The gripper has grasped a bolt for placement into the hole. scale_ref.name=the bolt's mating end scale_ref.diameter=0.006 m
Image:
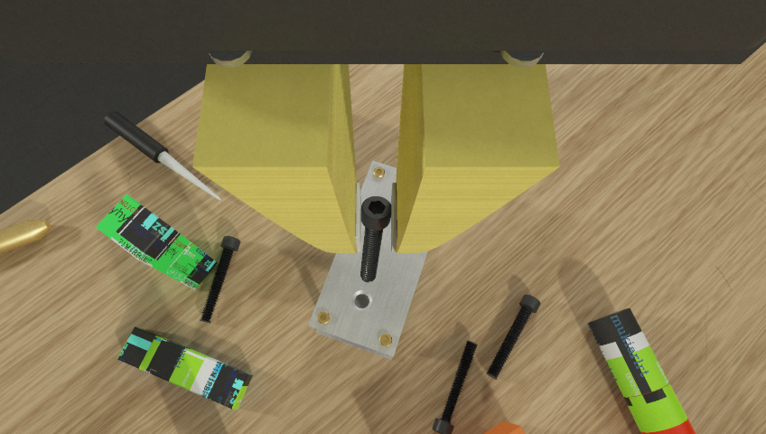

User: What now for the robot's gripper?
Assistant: Tilt the bolt's rear end 4.2° left and 14.4° down in the image, pivoting on its lower end. Move the bolt 3.5 mm left and 2.2 mm down in the image. Then guide it straight in.

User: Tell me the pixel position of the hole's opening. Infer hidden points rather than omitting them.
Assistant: (361, 300)

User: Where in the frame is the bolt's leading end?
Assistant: (368, 275)

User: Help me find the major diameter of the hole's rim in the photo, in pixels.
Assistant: 15

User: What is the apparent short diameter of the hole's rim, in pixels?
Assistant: 15

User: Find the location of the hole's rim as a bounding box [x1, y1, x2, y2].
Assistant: [354, 292, 369, 308]

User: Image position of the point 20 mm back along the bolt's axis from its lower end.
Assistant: (371, 249)

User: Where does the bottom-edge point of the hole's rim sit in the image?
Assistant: (361, 308)

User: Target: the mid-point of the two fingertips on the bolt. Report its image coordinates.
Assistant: (376, 226)

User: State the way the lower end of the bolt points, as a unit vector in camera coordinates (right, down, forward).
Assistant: [-0.07, 0.56, 0.83]

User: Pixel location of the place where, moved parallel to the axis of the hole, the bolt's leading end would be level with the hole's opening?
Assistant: (369, 295)

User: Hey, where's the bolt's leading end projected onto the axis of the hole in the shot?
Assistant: (358, 281)

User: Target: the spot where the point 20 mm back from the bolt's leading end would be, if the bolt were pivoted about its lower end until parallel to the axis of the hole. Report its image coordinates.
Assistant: (367, 262)
